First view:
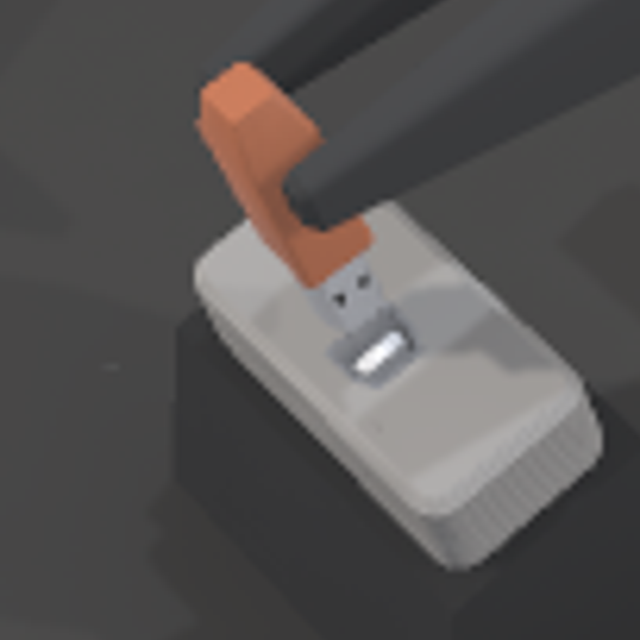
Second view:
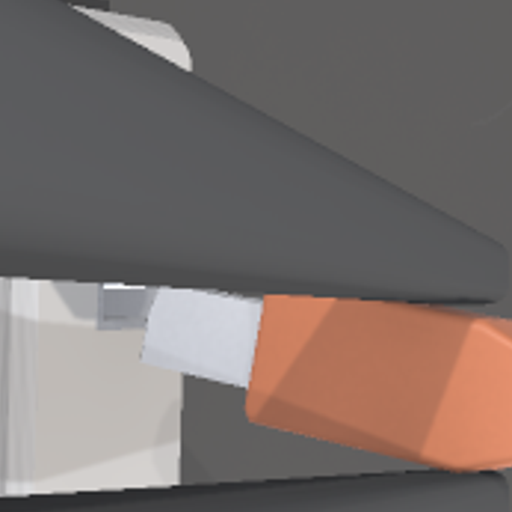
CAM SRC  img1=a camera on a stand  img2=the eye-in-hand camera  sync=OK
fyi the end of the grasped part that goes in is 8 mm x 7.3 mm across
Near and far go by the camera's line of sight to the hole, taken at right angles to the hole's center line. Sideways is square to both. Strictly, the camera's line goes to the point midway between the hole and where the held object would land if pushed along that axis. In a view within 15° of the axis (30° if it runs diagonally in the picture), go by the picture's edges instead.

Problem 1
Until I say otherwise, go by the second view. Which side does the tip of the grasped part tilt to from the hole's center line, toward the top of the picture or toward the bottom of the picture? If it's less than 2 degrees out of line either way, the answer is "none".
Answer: Up

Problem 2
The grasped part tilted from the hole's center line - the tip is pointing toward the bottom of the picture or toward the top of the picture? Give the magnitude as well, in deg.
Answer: Up, 7 degrees

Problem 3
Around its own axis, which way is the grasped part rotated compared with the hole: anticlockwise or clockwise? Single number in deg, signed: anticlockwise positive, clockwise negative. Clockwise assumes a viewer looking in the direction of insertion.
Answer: -3

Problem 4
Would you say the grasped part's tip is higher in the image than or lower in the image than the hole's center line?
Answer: Lower

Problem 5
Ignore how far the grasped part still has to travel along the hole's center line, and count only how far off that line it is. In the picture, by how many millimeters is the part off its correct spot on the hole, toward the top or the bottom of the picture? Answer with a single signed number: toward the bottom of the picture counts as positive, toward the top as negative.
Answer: +4.0 mm
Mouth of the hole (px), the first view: (378, 348)
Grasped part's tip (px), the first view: (352, 304)
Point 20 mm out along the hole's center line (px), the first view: (335, 252)
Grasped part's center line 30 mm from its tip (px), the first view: (265, 142)
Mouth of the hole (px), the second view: (132, 276)
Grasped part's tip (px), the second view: (169, 322)
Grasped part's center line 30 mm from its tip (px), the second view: (461, 389)
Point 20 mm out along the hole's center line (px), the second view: (319, 288)
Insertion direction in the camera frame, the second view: [-0.91, -0.07, 0.40]
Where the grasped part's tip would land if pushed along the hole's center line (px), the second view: (127, 319)
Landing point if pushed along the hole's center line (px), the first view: (362, 327)

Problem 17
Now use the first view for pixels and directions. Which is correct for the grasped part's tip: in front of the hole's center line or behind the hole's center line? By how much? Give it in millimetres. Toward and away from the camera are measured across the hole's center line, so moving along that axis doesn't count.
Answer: Behind, 3.9 mm
